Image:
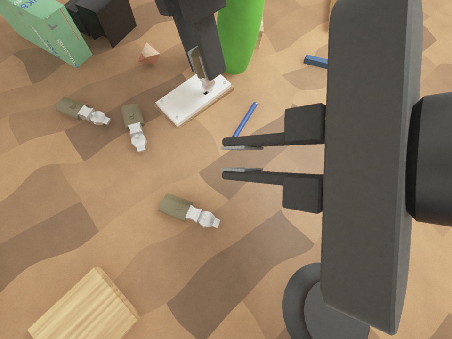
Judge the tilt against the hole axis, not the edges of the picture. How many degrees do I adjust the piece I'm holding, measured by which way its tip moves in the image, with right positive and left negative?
-7°
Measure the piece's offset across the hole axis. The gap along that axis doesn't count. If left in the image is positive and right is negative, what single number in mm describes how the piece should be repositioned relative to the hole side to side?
+4.0 mm
